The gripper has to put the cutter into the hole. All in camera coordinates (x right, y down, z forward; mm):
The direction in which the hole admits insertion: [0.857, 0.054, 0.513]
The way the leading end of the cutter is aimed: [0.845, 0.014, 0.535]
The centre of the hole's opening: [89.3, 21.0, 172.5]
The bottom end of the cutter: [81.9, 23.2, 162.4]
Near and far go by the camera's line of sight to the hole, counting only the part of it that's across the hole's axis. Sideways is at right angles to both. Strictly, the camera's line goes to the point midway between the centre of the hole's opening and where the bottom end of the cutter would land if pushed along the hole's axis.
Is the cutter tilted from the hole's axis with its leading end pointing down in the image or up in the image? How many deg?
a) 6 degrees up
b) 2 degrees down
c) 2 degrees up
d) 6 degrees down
c
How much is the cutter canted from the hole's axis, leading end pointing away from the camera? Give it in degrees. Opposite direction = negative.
1
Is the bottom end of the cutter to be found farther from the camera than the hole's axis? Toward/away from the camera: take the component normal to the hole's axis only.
no
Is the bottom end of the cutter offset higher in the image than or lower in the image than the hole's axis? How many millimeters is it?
3.4 mm lower
